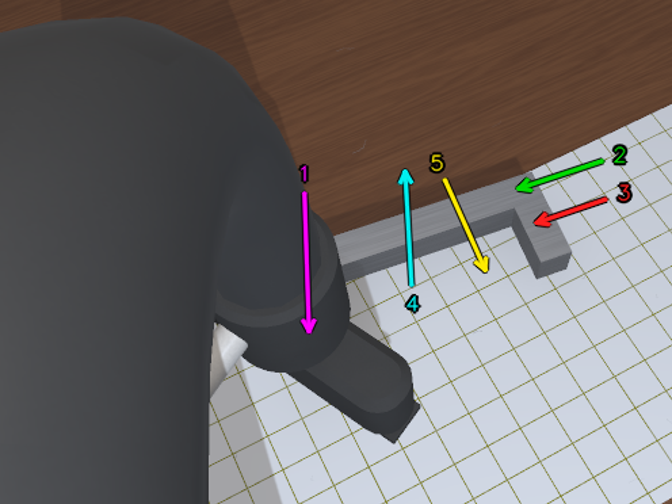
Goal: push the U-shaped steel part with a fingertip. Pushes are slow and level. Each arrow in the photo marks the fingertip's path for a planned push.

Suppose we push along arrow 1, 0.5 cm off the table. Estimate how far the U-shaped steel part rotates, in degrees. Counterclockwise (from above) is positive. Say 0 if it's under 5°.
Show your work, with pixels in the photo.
The push goes from (304, 193) to (309, 331).
In the photo, it goes mostly down.
The center of mass is at (425, 246). Projected to the push's height, it's at (425, 251).
The push's line passes left of the center of mass.
Pushing down, left of the center of mass, turns it counterclockwise.
Answer: 24
